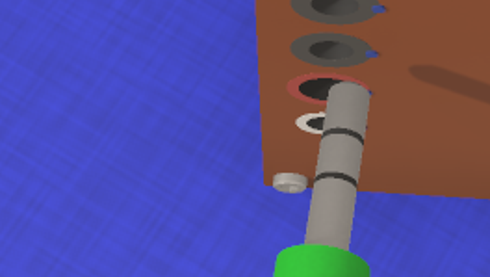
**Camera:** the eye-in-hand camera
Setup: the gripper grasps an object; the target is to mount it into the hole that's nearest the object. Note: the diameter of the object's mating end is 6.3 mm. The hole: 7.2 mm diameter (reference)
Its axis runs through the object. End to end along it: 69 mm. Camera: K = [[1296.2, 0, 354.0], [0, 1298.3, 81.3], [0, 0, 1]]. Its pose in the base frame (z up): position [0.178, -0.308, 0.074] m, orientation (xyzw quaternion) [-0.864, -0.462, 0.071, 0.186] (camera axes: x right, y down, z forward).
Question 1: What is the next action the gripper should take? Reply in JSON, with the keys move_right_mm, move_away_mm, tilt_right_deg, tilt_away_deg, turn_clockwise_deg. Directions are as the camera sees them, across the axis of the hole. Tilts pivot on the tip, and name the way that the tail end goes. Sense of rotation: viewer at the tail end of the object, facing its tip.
{"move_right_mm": -3.3, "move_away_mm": 2.7, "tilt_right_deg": 5, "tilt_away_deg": 11, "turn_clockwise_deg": 0}

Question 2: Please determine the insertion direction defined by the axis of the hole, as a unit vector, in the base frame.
[-0.80, 0.60, 0.00]

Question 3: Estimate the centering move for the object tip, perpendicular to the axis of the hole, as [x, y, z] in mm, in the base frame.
[-1.9, -2.6, -2.7]

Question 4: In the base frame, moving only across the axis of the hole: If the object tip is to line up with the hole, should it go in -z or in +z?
-z
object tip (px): (350, 89)
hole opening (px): (331, 50)
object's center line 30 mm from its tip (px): (323, 266)
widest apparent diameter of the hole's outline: 45 px
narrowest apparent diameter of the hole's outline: 19 px
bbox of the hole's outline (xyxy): [309, 40, 354, 59]
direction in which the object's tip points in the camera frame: [0.12, -0.83, 0.55]
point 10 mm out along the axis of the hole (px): (327, 109)
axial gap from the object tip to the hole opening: 7.5 mm
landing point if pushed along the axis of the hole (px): (352, 44)
